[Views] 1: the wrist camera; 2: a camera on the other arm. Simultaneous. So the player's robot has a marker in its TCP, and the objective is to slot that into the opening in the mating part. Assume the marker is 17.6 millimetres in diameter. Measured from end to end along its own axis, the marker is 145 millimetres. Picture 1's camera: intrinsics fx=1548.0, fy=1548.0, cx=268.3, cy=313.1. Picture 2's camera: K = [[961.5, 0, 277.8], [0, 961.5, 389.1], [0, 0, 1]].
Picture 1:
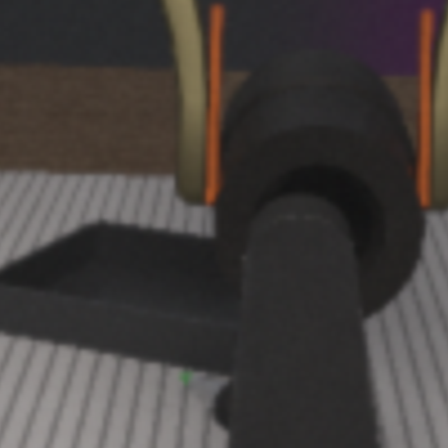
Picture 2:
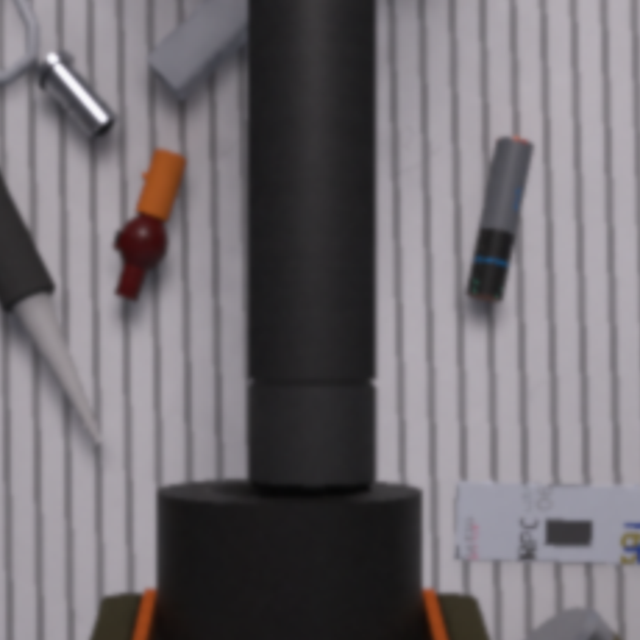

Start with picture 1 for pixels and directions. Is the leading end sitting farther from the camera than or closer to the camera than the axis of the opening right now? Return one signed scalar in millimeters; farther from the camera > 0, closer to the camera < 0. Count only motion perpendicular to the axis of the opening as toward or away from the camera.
+2
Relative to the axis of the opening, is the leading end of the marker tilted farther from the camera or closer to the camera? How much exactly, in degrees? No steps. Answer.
0°
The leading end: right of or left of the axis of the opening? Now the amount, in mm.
Left, 3 mm
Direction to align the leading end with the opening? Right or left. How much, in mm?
Right, 3 mm
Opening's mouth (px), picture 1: (318, 230)
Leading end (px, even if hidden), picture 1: (299, 243)
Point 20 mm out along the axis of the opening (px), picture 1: (320, 265)
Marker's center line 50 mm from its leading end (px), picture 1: (301, 347)
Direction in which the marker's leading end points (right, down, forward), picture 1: [0.01, -0.32, 0.95]
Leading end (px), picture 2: (311, 486)
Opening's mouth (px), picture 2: (289, 489)
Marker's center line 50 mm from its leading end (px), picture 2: (311, 119)
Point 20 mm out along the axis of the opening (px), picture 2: (289, 339)
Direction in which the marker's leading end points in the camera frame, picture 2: [0.00, 1.00, -0.01]
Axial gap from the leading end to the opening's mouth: 0 mm
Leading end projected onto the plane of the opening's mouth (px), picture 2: (311, 487)
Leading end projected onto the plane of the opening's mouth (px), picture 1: (299, 243)
